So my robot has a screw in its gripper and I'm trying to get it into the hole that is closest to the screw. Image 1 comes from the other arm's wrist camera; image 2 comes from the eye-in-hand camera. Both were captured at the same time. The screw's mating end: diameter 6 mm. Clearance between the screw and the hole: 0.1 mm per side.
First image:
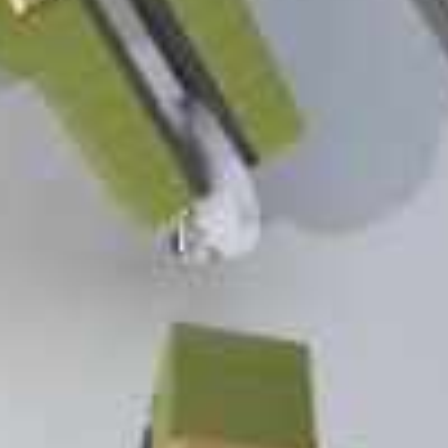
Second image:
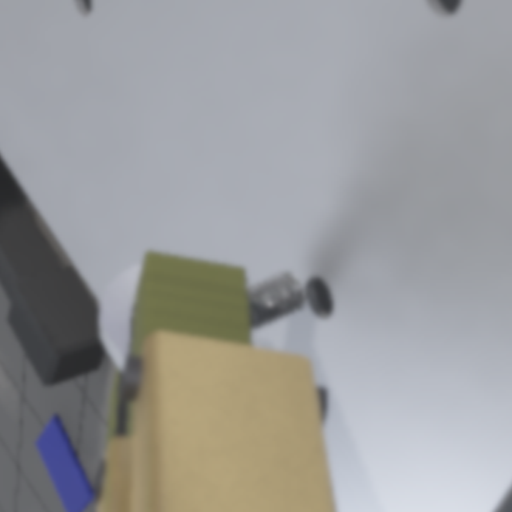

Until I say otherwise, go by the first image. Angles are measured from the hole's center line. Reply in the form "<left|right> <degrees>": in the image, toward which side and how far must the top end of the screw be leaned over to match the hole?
left 6

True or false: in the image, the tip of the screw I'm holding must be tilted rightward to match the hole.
True

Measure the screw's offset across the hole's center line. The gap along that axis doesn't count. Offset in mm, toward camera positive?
2.3 mm

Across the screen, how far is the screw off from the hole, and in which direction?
1.3 mm to the right

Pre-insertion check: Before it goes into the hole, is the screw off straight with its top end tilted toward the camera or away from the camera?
Its top end is tilted 4° away from the camera.

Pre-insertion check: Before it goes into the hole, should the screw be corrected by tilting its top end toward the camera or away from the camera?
Its top end should be tilted 4° toward the camera.
